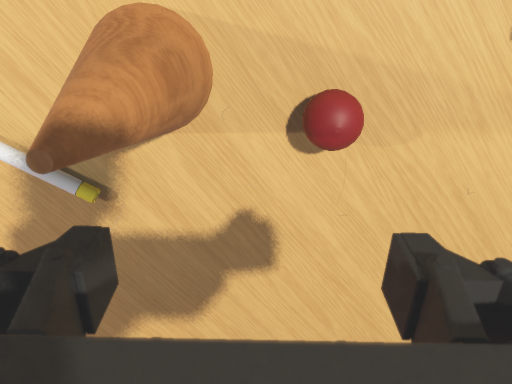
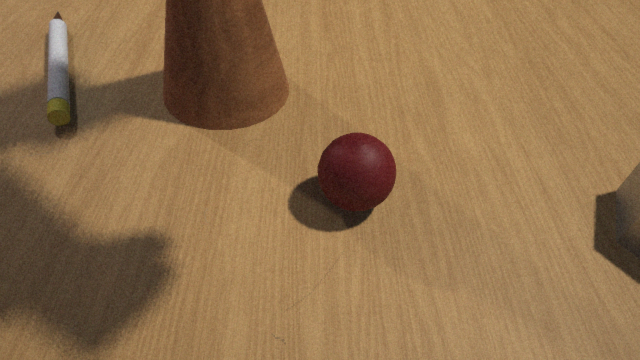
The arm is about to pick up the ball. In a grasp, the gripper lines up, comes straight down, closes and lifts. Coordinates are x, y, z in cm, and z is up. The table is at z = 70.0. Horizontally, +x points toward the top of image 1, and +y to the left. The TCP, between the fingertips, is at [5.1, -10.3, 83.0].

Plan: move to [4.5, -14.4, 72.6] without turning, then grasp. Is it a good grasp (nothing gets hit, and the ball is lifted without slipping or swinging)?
No
